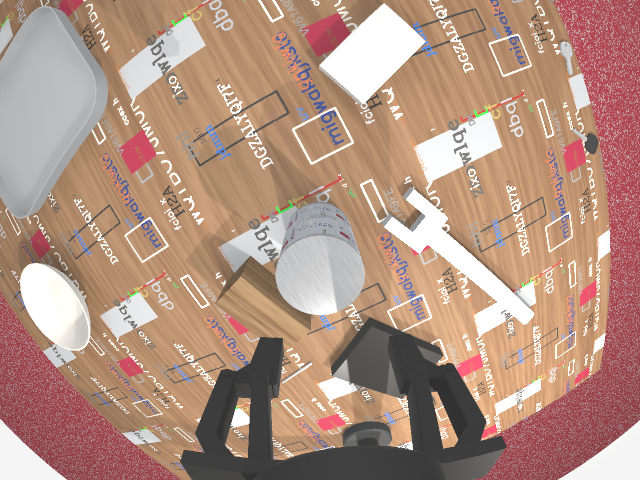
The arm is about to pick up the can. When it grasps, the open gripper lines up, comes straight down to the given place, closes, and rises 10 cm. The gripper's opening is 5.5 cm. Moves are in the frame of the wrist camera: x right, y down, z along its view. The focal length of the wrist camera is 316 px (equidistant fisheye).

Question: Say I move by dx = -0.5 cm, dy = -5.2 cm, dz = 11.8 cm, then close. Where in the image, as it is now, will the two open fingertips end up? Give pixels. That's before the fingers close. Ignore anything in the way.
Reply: (292, 242) and (354, 241)

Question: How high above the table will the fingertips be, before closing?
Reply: 8.3 cm

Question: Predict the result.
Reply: A finger hits the can on the way in.

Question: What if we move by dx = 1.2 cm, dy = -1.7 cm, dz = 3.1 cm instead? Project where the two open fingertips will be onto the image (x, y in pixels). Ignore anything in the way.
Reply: (307, 302) and (396, 300)

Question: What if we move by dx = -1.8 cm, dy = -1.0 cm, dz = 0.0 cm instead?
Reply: (249, 325) and (355, 325)

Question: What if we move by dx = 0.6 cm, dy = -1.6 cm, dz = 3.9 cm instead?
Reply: (299, 300) and (385, 298)

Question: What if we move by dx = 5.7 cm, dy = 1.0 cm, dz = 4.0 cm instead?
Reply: (378, 339) and (455, 333)
